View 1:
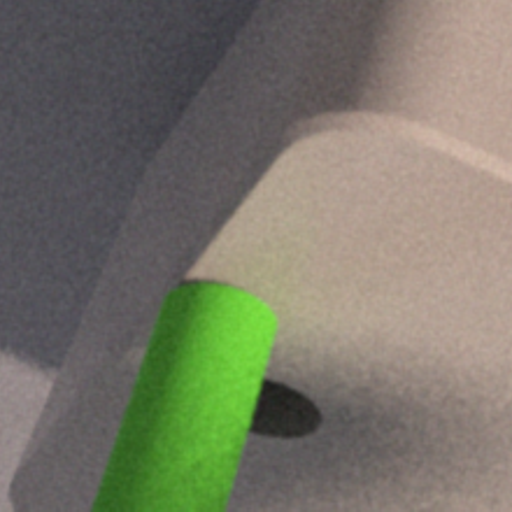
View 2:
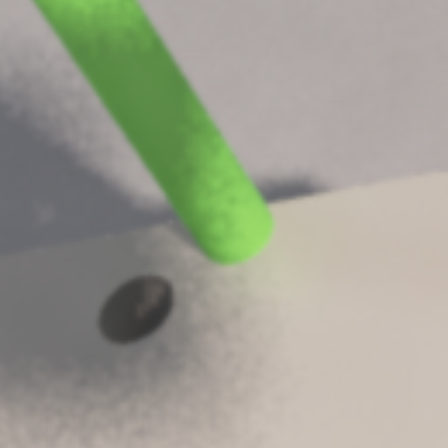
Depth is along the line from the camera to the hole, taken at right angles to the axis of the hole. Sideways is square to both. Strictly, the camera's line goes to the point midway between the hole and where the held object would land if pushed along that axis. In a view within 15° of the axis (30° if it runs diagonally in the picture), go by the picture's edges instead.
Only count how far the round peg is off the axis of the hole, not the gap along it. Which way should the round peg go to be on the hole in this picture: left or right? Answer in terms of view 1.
right
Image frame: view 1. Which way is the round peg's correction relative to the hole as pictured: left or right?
Right
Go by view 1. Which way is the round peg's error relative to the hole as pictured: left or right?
Left
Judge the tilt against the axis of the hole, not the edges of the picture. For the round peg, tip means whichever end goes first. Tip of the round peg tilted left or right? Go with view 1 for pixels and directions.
Left
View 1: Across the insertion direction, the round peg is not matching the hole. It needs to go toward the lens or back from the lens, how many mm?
Back from the lens, 9.4 mm.
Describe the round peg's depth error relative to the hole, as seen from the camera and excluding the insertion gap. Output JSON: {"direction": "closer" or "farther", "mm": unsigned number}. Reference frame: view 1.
{"direction": "closer", "mm": 9.4}
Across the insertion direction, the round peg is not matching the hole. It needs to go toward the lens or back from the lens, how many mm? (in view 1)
Back from the lens, 9.4 mm.
